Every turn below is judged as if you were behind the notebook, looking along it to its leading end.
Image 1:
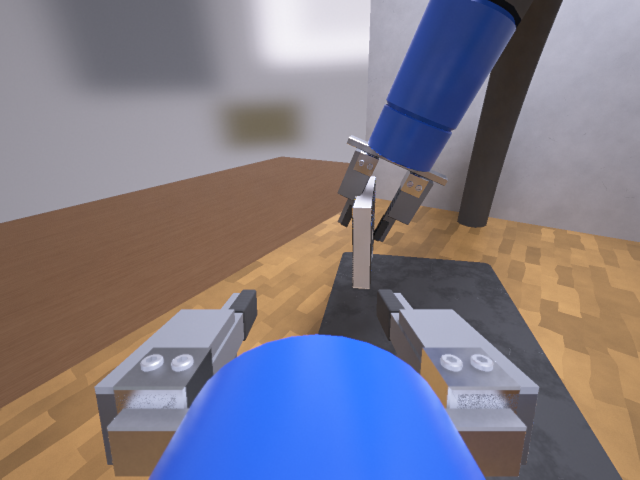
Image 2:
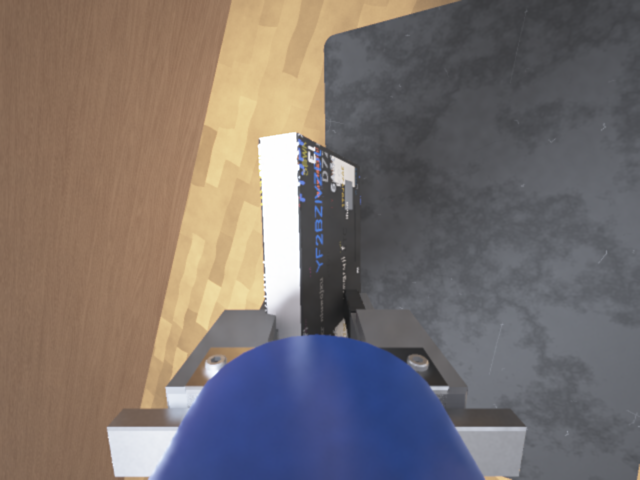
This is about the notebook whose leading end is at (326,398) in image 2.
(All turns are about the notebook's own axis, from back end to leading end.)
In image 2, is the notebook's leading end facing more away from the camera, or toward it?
Away

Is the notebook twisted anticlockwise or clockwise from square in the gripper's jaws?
Clockwise
